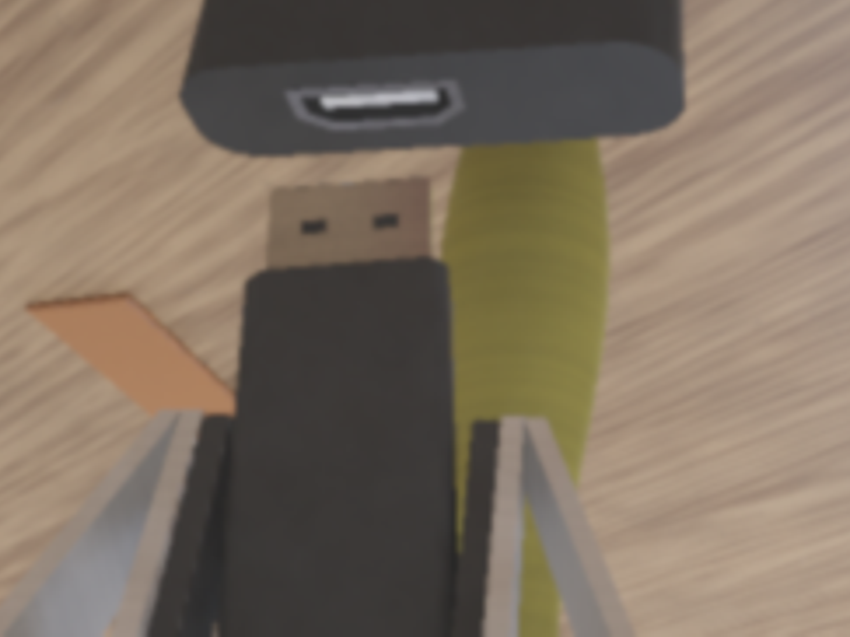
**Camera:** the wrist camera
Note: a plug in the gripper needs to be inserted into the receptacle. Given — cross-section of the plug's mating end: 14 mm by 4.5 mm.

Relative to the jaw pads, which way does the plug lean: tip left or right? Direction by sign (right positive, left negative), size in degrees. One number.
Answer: -6
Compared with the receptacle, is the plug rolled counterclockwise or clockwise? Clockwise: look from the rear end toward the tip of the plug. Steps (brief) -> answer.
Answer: Across its tip, its midline runs from [274, 200] to [431, 187]
Matched to the receptacle, that would run from [276, 206] to [429, 181]
So it's rolled about 9° clockwise
Final answer: clockwise
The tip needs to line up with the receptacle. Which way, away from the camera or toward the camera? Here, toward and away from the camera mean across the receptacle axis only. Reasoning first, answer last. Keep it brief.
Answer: Tip at [353, 193], receptacle at [378, 106]
Gap along the axis ≈ 11.3 mm
Pushed straight in, it lands at [369, 87]
Its miss has a component of 17.7 px toward the camera
Scale that way ≈ 5.71 px/mm
Offset = 17.7 / 5.71 = 3.1 mm
Final answer: away
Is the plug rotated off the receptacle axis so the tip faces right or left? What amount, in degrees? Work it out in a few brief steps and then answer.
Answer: Tip at [353, 193]
30 mm back along its center line: [344, 547]
If it were straight, that would be at [299, 552]
The difference has a component of 43.2 px right
At about 13.36 px/mm, that's 43.2 / 13.36 = 3.2 mm
Its rear end leans asin(3.2 / 30) = 6° that way, so its tip points left
Final answer: left, 6°
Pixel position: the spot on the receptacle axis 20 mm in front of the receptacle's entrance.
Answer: [350, 303]
